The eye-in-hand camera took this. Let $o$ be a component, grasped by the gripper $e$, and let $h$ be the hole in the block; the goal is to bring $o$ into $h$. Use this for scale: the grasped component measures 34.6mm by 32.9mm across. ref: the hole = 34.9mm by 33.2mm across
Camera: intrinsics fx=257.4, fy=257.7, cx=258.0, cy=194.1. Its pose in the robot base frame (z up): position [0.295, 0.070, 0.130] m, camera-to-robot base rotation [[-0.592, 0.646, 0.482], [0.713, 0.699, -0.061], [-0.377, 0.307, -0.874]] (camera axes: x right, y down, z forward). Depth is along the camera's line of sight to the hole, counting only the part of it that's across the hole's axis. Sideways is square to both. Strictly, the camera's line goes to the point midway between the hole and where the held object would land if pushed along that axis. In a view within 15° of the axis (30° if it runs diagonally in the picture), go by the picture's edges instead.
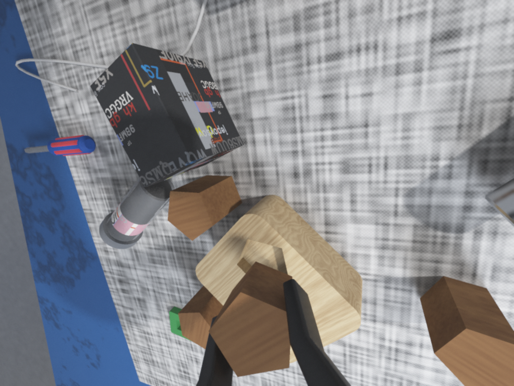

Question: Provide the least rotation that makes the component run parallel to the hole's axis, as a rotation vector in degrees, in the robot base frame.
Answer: [0, 22, 0]
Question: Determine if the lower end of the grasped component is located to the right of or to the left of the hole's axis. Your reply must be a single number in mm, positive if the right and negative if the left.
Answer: +9.2
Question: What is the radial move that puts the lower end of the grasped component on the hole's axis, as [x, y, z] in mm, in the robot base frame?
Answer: [-0.3, -9.6, 0.0]
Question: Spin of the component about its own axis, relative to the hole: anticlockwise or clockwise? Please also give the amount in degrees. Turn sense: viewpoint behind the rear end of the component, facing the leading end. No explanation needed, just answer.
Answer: 12° clockwise
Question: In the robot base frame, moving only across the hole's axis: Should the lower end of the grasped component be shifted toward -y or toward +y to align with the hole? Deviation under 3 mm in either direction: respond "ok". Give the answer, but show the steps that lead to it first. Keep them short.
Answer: Move to the right ≈ -9.2 mm, along [-0.26, 0.97, 0.00]
Move further from the camera ≈ -2.7 mm, along [0.97, 0.26, 0.00]
y: -9.2 × 0.97 + -2.7 × 0.26 = -9.6 mm
Final answer: -y
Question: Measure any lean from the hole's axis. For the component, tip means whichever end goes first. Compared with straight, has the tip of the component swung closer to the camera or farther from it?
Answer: farther
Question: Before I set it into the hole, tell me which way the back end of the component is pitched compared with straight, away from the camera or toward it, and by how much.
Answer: Toward the camera by 21°
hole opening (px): [262, 264]
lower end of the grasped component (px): [264, 293]
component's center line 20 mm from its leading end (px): [259, 310]
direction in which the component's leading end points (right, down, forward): [0.13, -0.04, 0.99]
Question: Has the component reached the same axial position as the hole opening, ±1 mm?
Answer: no
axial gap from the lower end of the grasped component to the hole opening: 15.8 mm
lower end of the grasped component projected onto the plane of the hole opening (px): [273, 276]
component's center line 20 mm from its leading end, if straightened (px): [249, 319]
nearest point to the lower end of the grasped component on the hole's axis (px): [252, 280]
